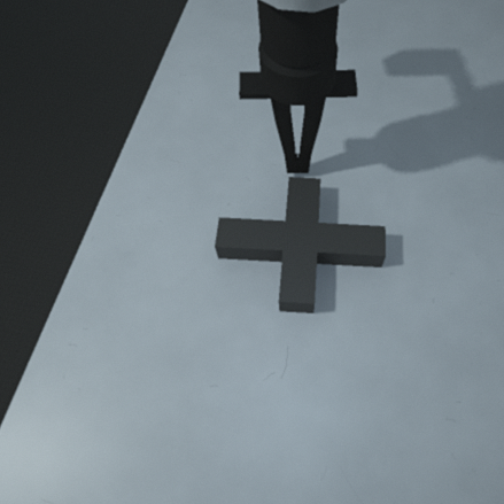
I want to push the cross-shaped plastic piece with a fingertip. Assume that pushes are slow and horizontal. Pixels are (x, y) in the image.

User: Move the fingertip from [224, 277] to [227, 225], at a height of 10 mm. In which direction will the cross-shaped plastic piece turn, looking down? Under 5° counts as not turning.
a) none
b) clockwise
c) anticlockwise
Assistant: b
